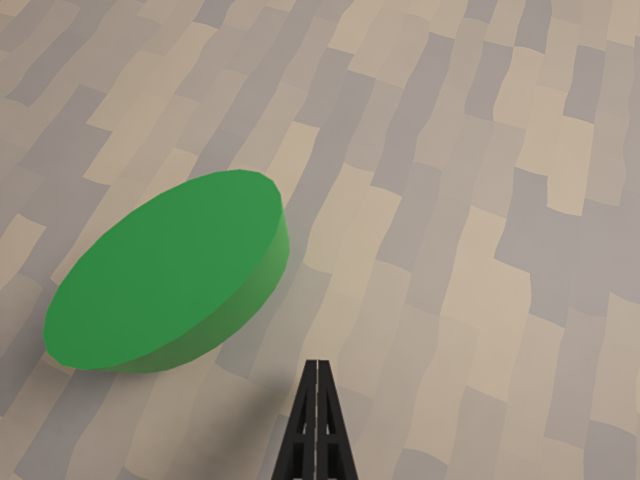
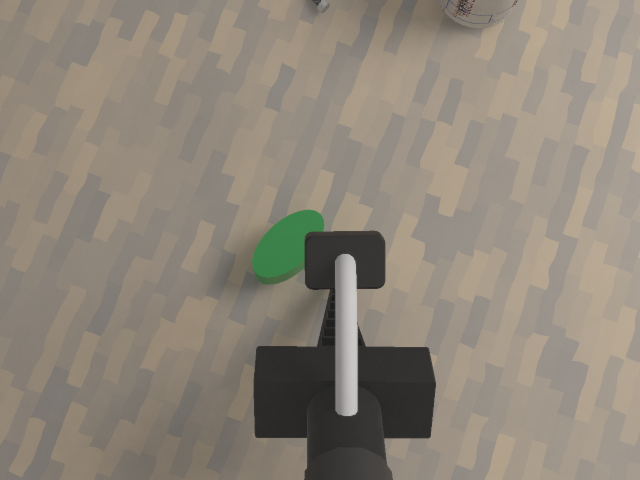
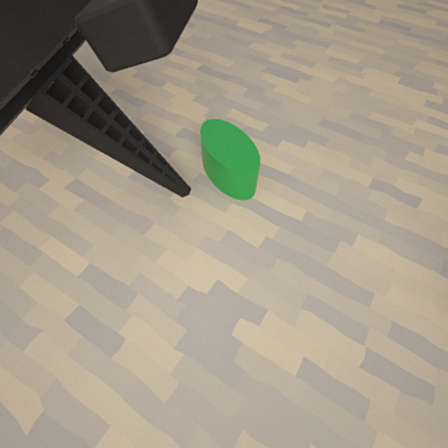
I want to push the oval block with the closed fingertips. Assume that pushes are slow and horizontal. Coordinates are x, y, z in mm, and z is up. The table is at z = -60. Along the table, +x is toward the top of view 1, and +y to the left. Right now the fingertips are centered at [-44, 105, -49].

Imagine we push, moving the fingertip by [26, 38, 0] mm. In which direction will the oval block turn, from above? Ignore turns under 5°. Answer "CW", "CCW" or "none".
none

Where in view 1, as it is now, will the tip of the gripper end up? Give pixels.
[198, 285]

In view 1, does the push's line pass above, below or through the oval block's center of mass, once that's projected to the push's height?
Through it
